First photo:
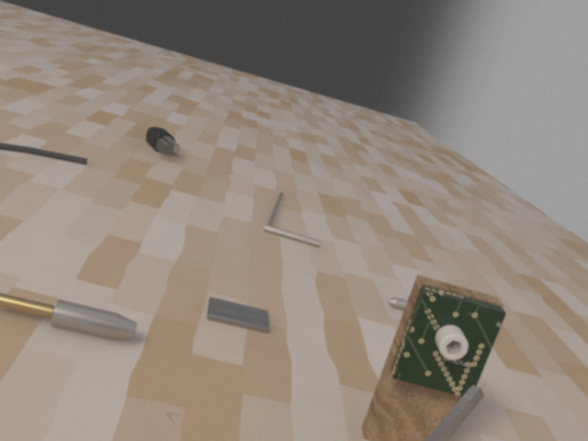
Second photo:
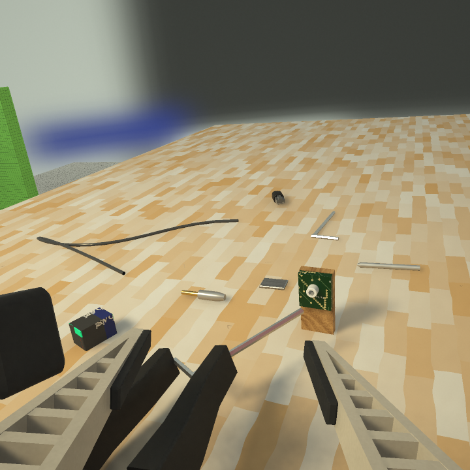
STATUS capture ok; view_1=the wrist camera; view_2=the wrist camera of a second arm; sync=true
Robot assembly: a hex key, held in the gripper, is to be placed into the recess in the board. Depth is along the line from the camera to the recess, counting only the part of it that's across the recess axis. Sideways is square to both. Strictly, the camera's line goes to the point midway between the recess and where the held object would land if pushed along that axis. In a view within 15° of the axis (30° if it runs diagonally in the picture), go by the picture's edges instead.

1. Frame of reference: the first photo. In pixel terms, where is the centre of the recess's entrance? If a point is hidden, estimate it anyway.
[454, 347]

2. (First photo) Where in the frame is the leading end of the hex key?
[476, 392]

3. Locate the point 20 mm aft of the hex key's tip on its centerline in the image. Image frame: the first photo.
[444, 430]

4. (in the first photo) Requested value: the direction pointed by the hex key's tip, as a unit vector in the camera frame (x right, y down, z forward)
[0.55, -0.19, 0.81]

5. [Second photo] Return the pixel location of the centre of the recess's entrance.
[311, 293]

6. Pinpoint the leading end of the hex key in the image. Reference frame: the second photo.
[302, 310]

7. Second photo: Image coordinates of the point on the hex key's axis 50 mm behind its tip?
[239, 348]

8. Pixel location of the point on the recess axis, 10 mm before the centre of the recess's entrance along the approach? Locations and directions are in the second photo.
[307, 300]

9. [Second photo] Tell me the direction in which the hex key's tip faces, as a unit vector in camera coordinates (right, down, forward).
[0.82, -0.38, 0.42]

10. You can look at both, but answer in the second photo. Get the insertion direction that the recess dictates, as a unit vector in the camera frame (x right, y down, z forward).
[0.42, -0.38, 0.83]

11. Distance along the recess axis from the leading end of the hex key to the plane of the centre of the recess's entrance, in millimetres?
22.7 mm

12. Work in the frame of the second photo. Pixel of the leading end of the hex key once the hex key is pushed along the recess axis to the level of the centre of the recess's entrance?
[311, 293]

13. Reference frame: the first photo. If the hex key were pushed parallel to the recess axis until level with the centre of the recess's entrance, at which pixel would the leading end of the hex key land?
[453, 348]

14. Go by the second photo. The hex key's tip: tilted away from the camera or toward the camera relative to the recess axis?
Toward

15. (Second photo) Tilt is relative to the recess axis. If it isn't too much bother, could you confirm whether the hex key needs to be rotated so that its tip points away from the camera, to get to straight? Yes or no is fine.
Yes

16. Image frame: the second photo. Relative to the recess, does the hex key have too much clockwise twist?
No.

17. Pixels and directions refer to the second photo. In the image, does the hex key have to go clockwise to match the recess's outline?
Yes.

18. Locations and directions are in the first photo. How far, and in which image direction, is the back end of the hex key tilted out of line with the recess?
28° to the left
